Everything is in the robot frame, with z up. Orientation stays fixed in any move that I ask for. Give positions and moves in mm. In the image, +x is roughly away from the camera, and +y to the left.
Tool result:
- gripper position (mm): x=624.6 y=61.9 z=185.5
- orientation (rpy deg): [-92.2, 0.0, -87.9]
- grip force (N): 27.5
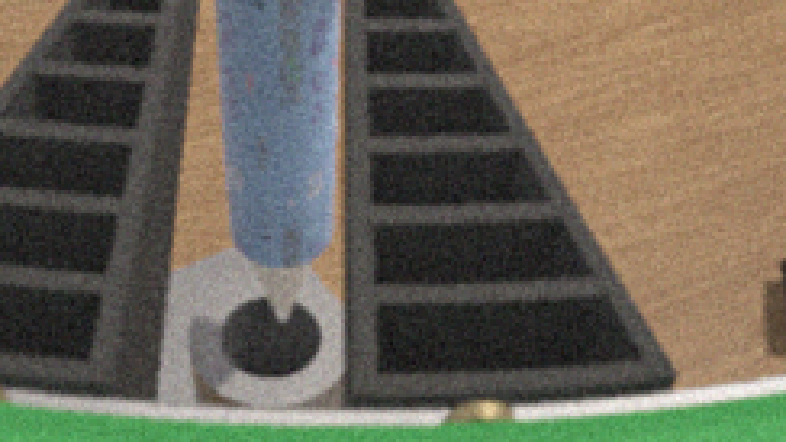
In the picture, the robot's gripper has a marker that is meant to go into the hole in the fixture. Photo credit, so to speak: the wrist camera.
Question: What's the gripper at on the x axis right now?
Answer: 624.6
